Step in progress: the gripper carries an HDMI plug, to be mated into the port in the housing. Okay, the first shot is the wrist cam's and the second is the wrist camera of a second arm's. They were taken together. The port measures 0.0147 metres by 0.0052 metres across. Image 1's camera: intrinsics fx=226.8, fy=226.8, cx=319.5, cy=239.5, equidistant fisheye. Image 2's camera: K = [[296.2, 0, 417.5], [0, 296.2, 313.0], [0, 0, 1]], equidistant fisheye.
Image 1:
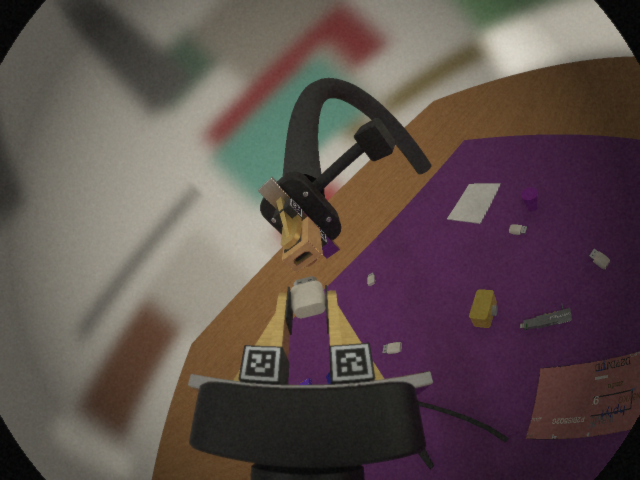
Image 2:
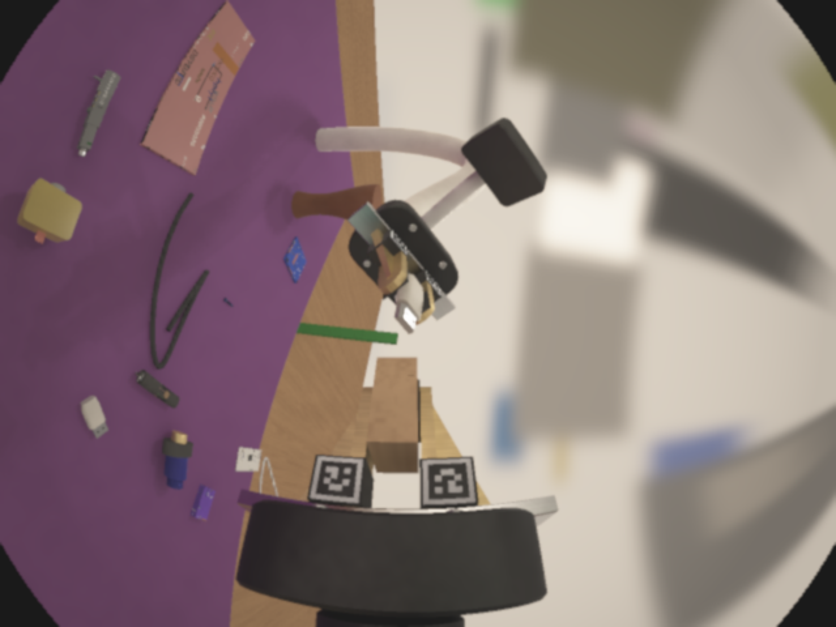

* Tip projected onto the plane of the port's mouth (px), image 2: [403, 370]
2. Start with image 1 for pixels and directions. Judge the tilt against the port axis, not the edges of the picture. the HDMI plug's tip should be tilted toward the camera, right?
yes
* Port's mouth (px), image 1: [302, 257]
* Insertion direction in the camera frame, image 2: [0.01, 0.59, -0.81]
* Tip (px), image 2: [405, 325]
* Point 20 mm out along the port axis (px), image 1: [301, 276]
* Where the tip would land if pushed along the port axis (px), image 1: [305, 252]
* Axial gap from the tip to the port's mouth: 29.9 mm
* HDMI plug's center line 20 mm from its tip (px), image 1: [308, 299]
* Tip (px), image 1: [305, 281]
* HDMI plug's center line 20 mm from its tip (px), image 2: [410, 296]
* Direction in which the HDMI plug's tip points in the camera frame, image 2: [-0.12, 0.74, -0.66]
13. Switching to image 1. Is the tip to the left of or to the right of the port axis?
Right
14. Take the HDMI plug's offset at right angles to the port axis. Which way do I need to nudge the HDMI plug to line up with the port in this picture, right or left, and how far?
Left, 2.1 mm
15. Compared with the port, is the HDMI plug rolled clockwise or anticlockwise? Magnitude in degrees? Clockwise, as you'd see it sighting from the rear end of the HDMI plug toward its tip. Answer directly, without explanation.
Clockwise, 27°
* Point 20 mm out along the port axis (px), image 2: [400, 346]
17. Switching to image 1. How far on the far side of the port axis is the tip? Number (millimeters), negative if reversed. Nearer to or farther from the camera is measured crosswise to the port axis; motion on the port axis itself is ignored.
-4.7
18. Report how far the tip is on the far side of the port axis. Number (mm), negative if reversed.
-4.7
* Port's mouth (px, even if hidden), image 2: [398, 377]
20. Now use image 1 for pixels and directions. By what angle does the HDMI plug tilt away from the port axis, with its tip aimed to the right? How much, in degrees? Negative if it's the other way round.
-4
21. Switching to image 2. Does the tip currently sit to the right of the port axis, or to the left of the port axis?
Right
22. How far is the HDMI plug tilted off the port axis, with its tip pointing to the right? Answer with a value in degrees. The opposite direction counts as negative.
-6
